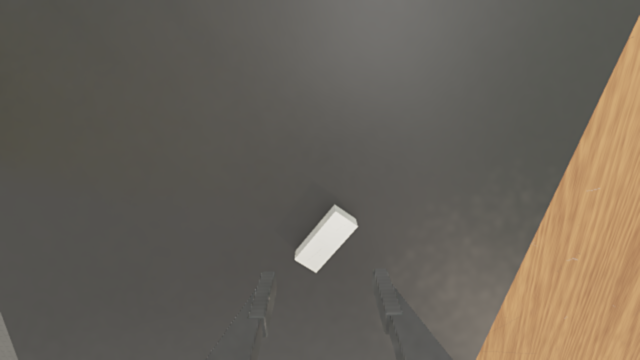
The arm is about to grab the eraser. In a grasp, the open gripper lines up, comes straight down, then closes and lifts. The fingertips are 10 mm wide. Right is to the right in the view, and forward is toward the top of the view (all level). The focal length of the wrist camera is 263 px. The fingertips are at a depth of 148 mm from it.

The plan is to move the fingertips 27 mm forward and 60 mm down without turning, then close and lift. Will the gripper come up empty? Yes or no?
Yes

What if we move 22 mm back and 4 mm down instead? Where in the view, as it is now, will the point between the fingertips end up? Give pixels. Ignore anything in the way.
(323, 303)

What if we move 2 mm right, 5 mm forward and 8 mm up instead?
(327, 281)

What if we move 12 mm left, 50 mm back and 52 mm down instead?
(307, 285)

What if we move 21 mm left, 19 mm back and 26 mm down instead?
(292, 275)

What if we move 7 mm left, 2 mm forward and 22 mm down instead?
(312, 253)

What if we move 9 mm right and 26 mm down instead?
(337, 251)

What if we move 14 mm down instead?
(323, 263)
